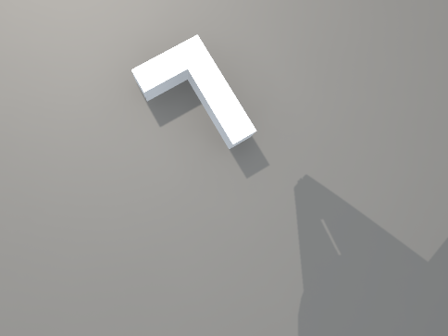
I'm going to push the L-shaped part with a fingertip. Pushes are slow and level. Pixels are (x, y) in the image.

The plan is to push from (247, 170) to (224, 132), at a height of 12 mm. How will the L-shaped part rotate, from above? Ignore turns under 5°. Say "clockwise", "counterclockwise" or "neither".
neither
